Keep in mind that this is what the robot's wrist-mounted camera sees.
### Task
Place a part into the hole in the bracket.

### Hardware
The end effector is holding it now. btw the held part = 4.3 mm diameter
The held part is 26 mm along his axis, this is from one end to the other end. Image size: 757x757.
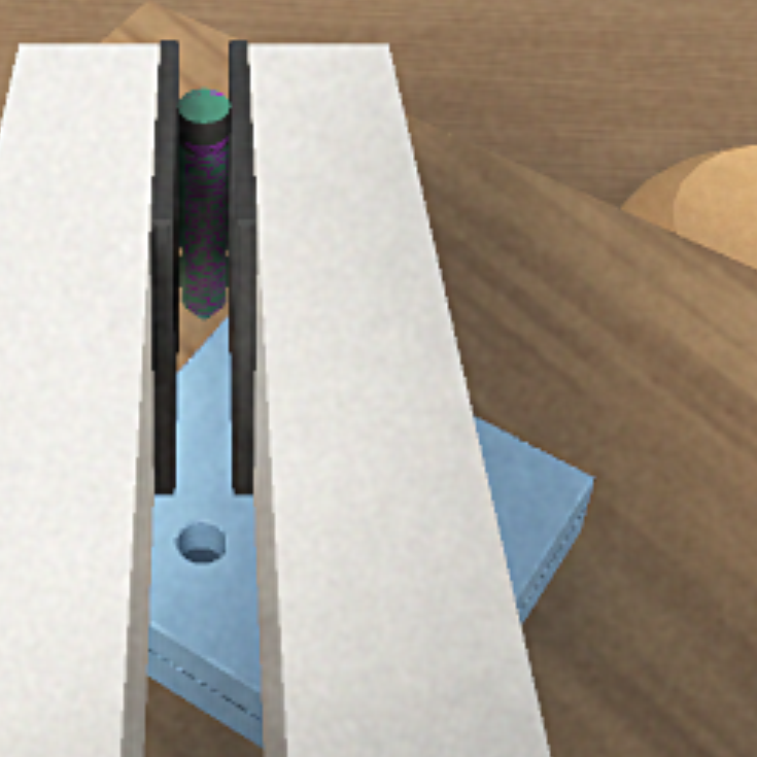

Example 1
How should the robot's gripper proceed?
It's lined up and straight, so push it straight in.
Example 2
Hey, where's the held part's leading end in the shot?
[203, 315]
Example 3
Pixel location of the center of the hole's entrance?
[201, 541]
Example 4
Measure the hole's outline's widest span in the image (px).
48
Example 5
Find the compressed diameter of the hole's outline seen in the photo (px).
41
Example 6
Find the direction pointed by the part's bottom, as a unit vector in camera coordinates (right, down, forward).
[0.00, 0.73, 0.68]
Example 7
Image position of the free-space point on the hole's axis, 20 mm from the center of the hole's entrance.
[203, 427]
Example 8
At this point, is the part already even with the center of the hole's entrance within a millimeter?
No
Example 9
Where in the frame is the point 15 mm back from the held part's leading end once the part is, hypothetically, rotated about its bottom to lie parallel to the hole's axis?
[205, 203]
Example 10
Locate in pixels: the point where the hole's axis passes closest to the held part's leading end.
[205, 316]
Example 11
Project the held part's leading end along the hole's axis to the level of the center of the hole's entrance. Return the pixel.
[200, 540]
